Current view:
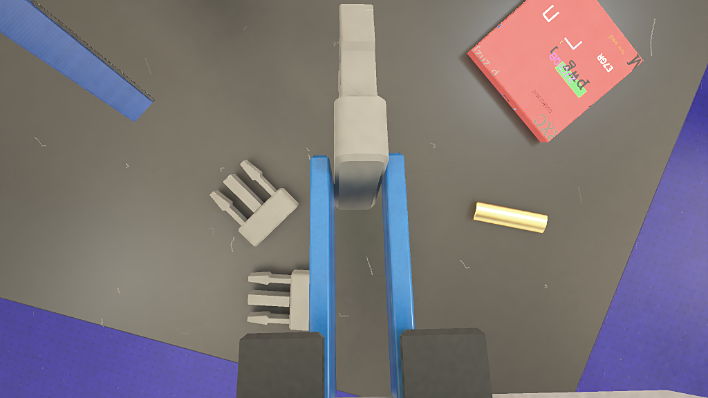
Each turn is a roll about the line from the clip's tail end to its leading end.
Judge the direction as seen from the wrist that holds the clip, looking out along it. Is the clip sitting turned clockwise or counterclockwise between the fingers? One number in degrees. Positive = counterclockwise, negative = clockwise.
-3.7
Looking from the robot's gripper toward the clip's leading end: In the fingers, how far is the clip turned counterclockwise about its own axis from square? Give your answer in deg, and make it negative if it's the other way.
-3.7
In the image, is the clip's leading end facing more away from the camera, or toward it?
away
